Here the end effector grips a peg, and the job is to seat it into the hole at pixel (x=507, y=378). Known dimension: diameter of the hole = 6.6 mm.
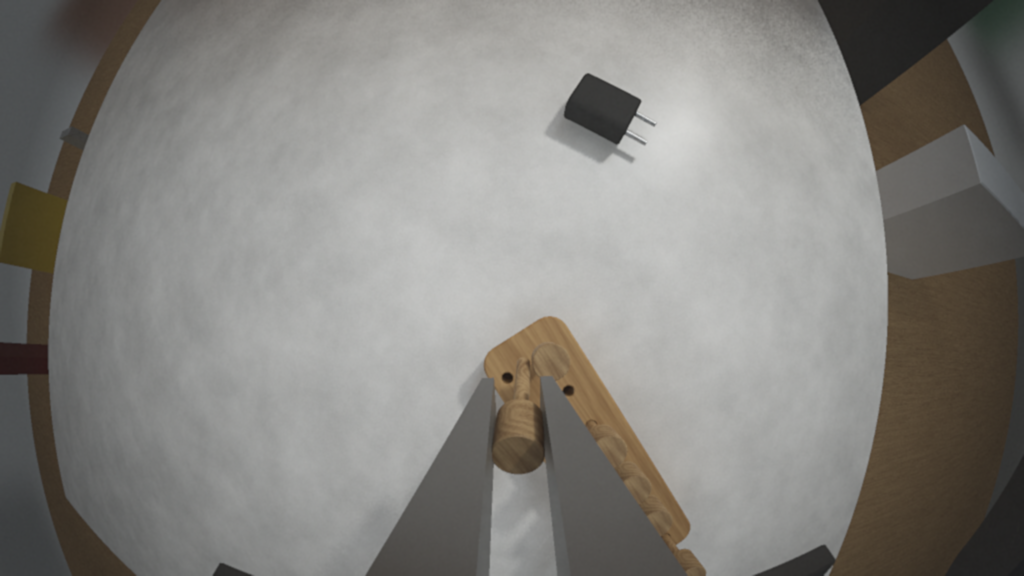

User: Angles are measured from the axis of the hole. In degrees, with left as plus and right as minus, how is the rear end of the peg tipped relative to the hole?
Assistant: +2°
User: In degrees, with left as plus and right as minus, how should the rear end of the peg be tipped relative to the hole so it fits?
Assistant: -2°
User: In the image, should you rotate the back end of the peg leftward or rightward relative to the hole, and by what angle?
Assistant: Rightward, 2°
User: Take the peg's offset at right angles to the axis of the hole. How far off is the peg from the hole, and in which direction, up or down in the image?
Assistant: 12 mm up
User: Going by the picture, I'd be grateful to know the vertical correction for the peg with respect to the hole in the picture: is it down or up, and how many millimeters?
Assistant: Down, 12 mm
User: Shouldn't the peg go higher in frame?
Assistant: No
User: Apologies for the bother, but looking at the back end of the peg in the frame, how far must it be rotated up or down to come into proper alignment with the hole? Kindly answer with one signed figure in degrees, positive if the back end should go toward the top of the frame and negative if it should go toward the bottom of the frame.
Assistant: +20°
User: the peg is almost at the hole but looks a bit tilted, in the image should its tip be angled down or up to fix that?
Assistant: its tip should be angled down.
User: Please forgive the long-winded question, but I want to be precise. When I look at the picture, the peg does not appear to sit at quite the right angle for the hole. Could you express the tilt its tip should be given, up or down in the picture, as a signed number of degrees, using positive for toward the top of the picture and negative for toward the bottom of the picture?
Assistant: -20°
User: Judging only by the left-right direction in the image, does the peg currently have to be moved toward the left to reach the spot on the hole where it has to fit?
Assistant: Yes
